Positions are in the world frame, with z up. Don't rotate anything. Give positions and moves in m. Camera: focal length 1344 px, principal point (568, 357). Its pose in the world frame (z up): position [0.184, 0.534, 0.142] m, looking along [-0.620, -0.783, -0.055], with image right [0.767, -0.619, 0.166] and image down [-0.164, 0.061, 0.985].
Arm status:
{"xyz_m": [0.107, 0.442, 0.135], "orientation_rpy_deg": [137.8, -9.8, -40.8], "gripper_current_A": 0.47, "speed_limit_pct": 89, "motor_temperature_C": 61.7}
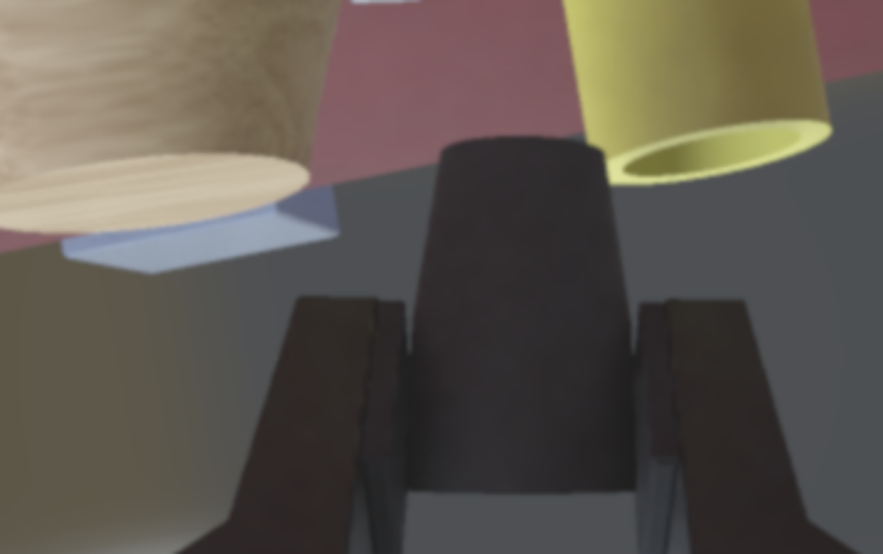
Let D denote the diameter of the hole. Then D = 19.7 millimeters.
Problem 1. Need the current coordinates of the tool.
[0.107, 0.442, 0.135]
